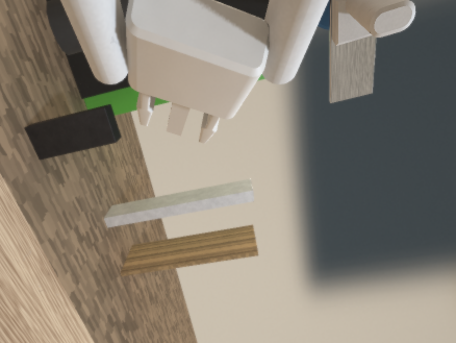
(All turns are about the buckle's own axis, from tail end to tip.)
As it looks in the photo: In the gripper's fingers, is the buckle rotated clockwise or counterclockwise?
clockwise
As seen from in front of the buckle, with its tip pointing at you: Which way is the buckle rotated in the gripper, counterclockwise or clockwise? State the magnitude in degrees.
counterclockwise, 12°
